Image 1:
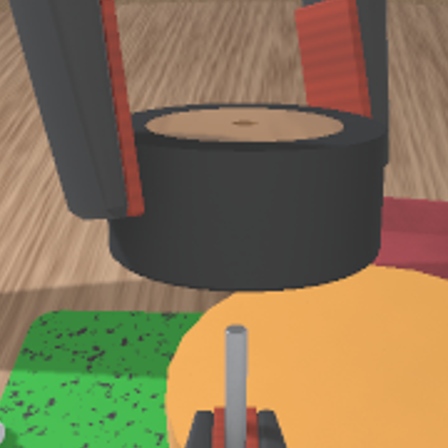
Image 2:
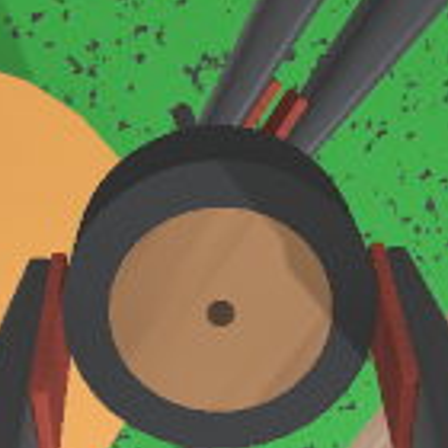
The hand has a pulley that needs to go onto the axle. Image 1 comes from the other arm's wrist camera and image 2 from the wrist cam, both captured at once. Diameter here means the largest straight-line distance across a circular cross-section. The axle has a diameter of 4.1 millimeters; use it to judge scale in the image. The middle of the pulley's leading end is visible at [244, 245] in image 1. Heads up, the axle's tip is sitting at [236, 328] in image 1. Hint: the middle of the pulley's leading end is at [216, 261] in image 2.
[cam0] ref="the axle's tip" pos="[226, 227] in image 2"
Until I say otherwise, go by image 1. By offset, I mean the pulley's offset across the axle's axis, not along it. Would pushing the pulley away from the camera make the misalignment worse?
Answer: Yes
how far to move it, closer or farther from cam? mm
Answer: closer, 3.3 mm
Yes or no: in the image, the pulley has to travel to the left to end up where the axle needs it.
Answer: Yes
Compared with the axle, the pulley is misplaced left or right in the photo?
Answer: Right
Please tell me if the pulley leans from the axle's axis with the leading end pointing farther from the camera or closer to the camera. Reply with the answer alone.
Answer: closer
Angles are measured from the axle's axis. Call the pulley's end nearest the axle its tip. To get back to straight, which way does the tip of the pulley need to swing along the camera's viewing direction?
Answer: Away from the camera
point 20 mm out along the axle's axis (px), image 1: [237, 225]
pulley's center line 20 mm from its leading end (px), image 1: [244, 133]
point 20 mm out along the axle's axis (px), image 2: [237, 257]
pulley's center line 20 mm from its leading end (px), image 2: [220, 309]
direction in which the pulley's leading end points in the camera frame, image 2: [-0.01, -0.24, 0.97]
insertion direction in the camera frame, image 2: [-0.06, -0.15, 0.99]
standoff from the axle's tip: 14.9 mm
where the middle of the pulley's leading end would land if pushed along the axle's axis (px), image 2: [209, 238]
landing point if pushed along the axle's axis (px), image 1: [243, 320]
